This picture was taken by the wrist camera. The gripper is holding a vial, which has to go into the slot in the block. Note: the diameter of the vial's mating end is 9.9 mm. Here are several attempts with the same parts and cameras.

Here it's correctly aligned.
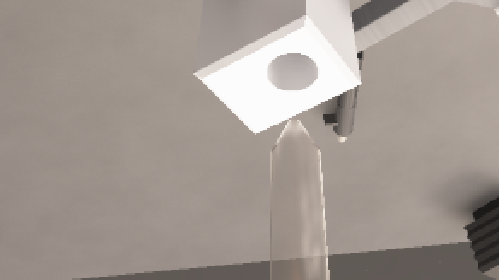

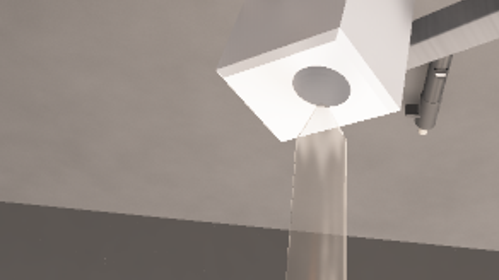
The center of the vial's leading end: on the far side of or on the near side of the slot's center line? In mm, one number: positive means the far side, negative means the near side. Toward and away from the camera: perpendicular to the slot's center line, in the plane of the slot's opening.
5.6

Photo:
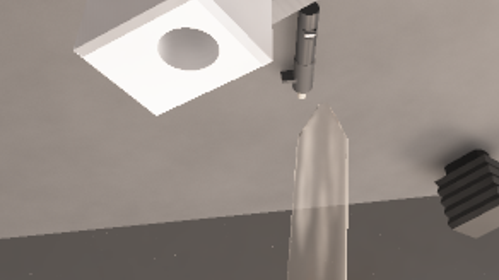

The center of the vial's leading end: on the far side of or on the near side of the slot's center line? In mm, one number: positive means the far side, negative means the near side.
11.4

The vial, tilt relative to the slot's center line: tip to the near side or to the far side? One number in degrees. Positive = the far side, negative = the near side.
0

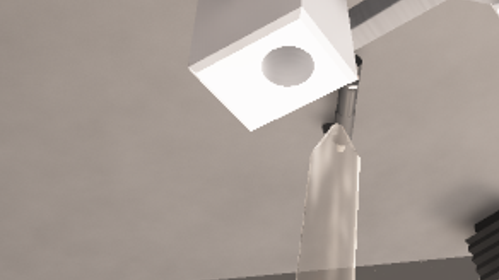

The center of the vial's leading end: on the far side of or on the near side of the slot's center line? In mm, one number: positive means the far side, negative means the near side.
5.2

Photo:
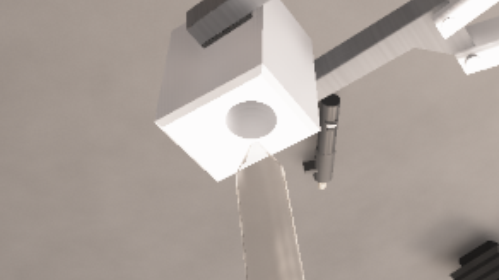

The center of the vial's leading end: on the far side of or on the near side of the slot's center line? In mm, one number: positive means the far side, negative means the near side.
-3.4

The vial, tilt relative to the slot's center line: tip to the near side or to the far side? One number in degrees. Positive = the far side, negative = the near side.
3

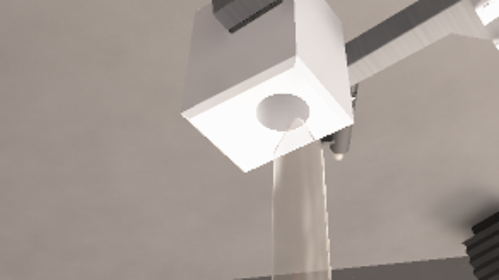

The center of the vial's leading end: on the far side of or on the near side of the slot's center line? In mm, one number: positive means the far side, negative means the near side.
-3.3

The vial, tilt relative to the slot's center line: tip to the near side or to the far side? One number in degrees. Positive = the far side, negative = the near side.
0

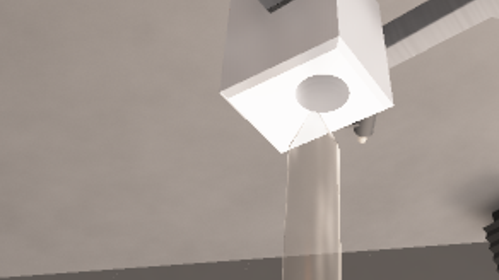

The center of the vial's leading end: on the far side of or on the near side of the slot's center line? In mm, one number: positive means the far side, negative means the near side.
-1.2

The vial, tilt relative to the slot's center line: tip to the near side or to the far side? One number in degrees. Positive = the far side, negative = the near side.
-1

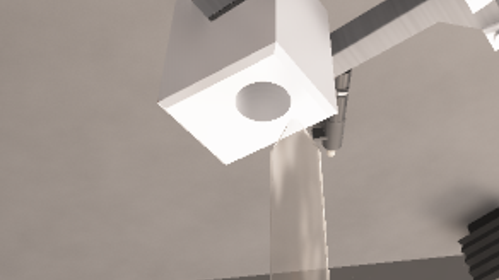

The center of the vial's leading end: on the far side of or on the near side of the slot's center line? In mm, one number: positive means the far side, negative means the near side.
2.1

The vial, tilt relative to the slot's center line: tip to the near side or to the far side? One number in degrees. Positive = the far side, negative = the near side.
0
